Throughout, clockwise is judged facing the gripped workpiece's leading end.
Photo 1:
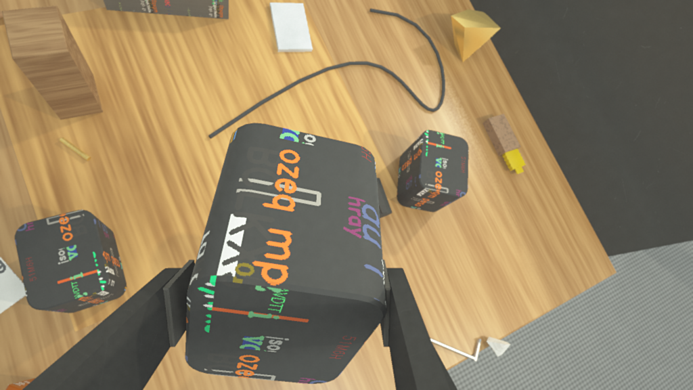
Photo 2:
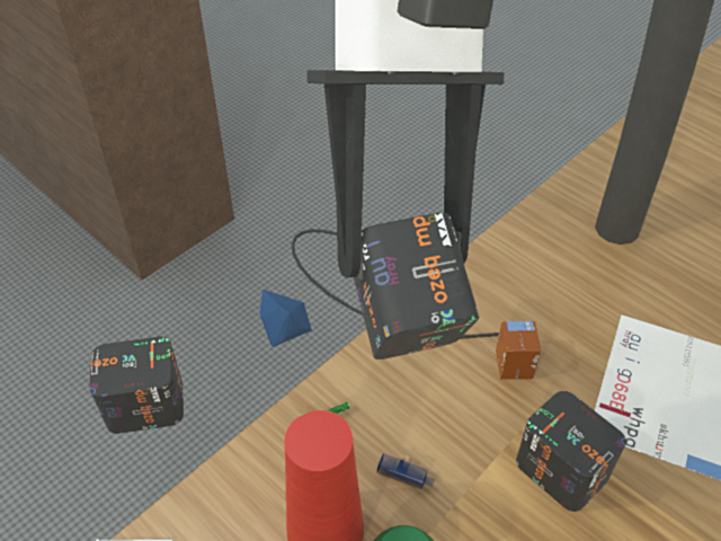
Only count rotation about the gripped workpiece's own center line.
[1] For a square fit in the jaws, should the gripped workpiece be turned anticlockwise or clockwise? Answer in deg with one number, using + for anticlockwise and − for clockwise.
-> -16
